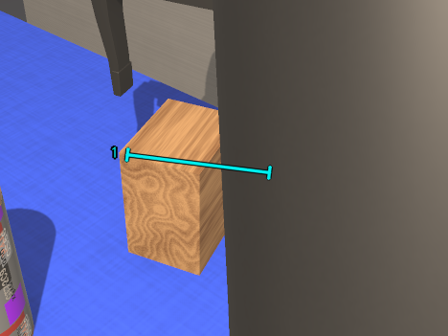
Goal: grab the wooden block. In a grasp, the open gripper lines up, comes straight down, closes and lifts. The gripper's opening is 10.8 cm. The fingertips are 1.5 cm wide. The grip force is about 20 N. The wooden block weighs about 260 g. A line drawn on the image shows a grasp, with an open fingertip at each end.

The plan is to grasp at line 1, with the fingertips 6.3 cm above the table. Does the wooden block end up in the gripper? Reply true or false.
true
